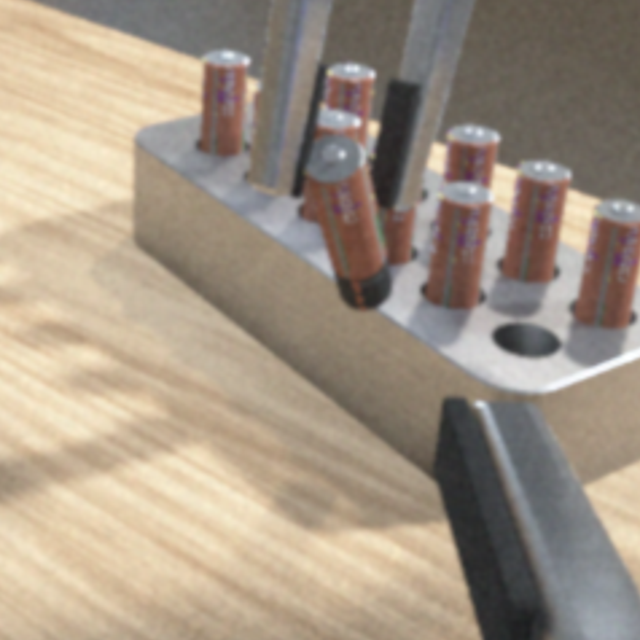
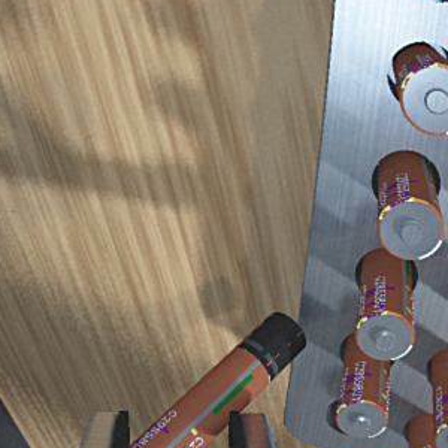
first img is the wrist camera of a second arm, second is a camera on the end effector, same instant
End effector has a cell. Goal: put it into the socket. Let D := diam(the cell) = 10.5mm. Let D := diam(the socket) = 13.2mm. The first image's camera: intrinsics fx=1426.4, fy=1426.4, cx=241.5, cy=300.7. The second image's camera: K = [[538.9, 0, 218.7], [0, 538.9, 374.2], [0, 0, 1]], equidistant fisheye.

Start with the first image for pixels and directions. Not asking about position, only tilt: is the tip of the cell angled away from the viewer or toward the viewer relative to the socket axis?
away

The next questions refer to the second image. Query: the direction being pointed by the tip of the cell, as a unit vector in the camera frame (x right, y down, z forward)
[0.69, -0.65, 0.33]

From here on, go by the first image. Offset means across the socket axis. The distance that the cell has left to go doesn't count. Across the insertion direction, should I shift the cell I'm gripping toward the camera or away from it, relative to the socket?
I should shift it toward the camera.

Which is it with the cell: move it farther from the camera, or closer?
Move it closer to the camera, 5.2 mm.

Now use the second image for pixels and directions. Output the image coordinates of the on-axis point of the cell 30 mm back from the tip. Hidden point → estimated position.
[192, 423]

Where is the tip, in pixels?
[288, 329]

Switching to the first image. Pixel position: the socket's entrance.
[526, 339]

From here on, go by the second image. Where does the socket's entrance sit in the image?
[351, 417]

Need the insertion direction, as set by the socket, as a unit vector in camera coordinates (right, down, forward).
[0.26, -0.63, 0.73]

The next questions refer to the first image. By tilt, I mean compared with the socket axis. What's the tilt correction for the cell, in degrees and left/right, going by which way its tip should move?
8° left

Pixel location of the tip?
[365, 288]

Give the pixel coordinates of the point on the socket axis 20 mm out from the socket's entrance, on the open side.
[541, 245]

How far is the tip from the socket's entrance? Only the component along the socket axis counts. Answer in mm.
3.7 mm

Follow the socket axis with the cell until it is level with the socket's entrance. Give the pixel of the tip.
[364, 305]

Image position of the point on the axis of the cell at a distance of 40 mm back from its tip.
[336, 171]

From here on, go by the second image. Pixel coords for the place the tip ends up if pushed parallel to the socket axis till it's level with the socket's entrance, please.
[291, 320]

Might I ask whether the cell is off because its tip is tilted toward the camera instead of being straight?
Yes

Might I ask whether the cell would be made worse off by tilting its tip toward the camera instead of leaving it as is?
Yes
